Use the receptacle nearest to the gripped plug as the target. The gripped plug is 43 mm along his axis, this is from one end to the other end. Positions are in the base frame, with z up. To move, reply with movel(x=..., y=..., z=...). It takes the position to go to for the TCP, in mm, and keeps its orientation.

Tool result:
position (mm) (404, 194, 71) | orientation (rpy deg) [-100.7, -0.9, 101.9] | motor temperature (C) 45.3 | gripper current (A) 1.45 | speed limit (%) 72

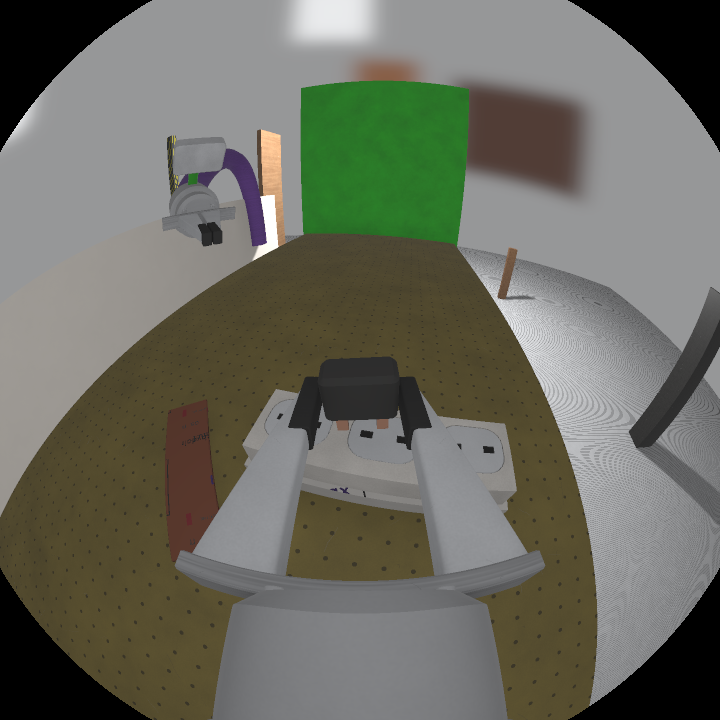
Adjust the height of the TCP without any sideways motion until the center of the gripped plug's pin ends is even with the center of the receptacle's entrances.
movel(x=404, y=194, z=61)
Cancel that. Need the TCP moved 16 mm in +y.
movel(x=404, y=210, z=71)
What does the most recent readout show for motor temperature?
45.3 C
